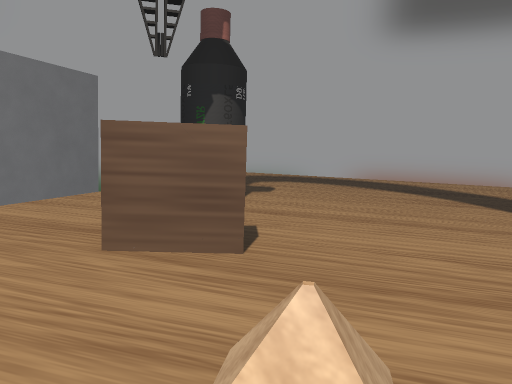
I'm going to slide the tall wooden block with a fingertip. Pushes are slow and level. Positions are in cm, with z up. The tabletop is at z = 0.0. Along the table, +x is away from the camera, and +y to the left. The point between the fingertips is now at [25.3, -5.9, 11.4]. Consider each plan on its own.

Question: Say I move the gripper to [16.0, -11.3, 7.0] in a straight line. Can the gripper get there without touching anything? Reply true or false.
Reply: true

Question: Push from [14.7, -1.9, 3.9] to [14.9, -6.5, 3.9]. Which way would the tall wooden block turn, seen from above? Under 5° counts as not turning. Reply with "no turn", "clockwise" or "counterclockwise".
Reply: no turn

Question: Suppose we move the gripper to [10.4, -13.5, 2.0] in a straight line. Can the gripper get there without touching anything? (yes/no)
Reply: no
